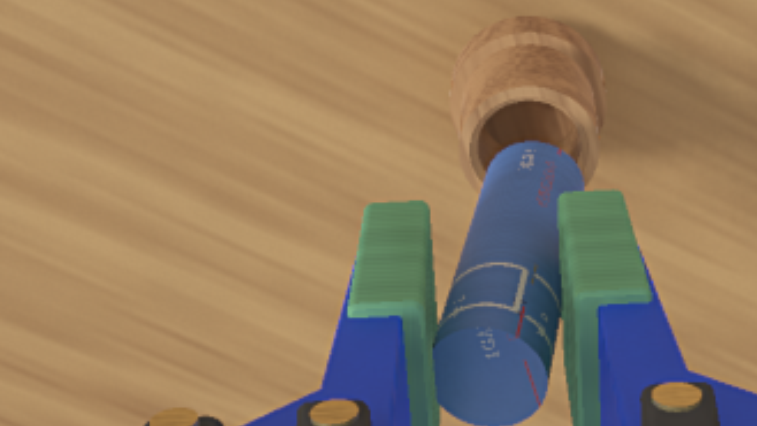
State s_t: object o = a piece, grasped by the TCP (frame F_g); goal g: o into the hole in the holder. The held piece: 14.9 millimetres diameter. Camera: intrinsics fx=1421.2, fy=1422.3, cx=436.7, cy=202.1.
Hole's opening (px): x=528, y=150
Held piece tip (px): x=534, y=185
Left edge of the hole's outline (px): x=477, y=152
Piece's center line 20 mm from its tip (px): x=517, y=255
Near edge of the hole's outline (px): x=527, y=103
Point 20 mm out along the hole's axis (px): x=530, y=215
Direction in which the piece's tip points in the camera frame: [0.18, -0.49, 0.86]
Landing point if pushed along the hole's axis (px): x=533, y=159

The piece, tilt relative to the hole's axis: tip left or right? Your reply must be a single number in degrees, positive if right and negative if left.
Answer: 8

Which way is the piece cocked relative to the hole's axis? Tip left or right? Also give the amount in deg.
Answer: Right, 8°

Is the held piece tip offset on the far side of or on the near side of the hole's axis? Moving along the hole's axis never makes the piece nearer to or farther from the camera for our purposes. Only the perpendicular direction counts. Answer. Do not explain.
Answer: Far side
